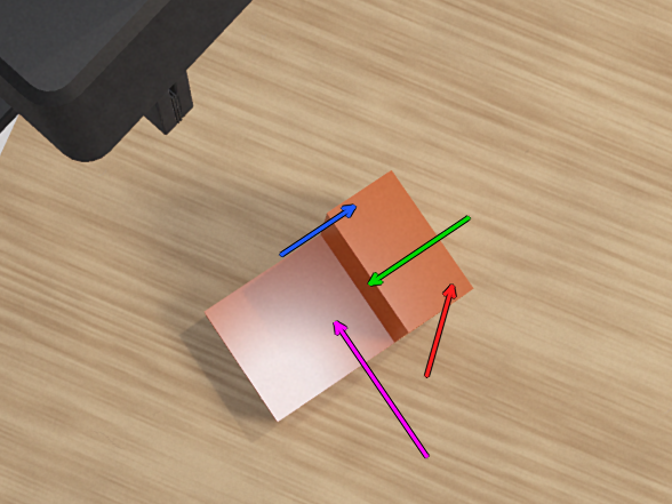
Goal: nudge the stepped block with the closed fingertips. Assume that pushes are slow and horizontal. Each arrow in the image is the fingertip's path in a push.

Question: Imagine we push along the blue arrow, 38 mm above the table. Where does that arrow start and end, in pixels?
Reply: From (281, 254) to (353, 207)

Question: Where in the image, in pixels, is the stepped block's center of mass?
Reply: (359, 285)

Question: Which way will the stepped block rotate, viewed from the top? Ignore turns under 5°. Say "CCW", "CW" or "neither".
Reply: CW
